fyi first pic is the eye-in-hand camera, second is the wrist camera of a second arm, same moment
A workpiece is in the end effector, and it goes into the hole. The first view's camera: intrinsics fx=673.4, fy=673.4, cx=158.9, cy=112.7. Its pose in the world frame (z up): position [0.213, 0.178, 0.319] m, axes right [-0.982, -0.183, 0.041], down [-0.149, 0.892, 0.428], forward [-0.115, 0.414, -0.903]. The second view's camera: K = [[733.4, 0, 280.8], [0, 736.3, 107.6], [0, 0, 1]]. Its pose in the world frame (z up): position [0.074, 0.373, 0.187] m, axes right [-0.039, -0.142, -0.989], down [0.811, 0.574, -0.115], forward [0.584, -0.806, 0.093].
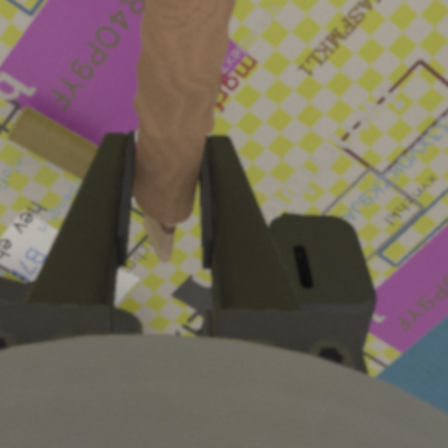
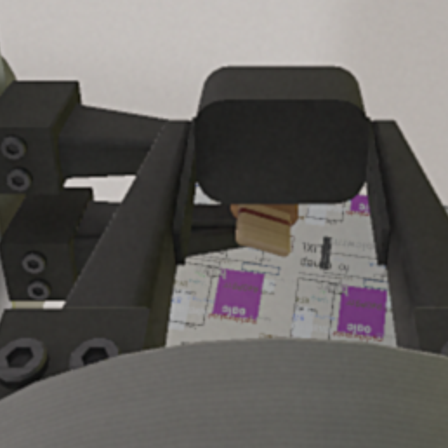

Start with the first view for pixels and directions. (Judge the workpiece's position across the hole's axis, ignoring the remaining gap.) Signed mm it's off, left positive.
31 mm

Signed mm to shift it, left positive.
-31 mm

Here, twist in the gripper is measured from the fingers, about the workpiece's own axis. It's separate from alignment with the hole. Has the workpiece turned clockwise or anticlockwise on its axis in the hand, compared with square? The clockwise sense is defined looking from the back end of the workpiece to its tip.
anticlockwise

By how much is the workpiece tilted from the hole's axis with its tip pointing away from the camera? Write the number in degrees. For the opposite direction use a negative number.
-1

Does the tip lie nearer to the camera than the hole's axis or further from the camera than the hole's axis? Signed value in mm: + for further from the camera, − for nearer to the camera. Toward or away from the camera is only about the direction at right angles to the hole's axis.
-5

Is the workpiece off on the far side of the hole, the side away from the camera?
No
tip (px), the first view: (156, 242)
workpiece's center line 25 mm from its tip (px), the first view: (169, 146)

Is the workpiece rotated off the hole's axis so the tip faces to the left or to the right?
left

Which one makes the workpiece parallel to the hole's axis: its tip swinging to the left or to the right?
right
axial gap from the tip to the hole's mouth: 7 mm
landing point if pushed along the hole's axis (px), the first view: (156, 264)
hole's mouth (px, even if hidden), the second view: (264, 132)

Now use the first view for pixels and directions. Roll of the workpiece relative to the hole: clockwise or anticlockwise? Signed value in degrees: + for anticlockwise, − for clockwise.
21

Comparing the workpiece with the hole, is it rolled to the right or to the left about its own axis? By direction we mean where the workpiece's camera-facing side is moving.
right
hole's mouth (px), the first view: (303, 266)
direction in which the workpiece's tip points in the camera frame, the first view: [-0.10, 0.84, 0.54]
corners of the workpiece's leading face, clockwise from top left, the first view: (142, 224), (152, 222), (171, 261), (160, 263)
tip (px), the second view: (263, 247)
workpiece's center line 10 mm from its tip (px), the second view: (264, 218)
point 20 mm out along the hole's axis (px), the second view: (266, 90)
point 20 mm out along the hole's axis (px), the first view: (316, 194)
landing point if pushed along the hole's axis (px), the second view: (262, 265)
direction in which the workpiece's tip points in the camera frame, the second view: [-0.01, 0.51, -0.86]
